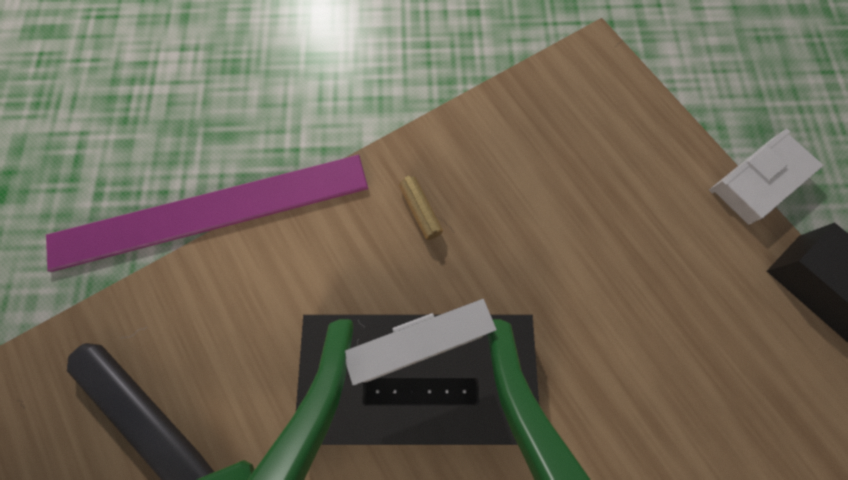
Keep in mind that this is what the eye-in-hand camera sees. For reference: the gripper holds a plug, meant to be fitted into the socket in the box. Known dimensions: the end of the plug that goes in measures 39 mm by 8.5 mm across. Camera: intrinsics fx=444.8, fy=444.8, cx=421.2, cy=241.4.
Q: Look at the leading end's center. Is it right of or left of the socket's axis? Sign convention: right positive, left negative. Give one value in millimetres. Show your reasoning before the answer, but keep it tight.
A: Leading end at [420, 346], socket at [420, 391]
Gap along the axis ≈ 17.9 mm
Pushed straight in, it lands at [420, 349]
Its miss has a component of 0.6 px left
Scale that way ≈ 2.9 px/mm
Offset = 0.6 / 2.9 = 0.2 mm
So: -0.2
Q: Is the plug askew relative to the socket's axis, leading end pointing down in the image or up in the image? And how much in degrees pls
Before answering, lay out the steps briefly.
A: Leading end at [420, 346]
20 mm back along its center line: [420, 341]
If it were straight, that would be at [420, 341]
The difference has a component of 0.0 px down in the image
At about 3.8 px/mm, that's 0.0 / 3.8 = 0.0 mm
Its back end leans asin(0.0 / 20) = 0° that way
So: 0°
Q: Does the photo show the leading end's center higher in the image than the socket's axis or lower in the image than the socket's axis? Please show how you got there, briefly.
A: Leading end at [420, 346], socket at [420, 391]
Gap along the axis ≈ 17.9 mm
Pushed straight in, it lands at [420, 349]
Its miss has a component of 42.2 px up in the image
Scale that way ≈ 3.01 px/mm
Offset = 42.2 / 3.01 = 14.0 mm
So: higher
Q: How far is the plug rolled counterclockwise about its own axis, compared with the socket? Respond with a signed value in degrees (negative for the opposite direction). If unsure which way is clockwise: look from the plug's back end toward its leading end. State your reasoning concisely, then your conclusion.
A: Across its leading end, its midline runs from [360, 368] to [478, 324]
Matched to the socket, that would run from [357, 346] to [482, 346]
So it's rolled about 20° counterclockwise
So: 20
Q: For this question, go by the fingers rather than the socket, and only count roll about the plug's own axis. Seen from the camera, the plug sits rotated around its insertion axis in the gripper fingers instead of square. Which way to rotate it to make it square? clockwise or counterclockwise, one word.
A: clockwise
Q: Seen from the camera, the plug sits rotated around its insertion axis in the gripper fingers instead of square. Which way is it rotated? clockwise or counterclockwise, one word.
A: counterclockwise
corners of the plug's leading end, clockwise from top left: [356, 355], [472, 311], [483, 336], [365, 382]
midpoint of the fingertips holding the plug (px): [419, 324]
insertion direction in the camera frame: [0.00, 0.29, 0.96]
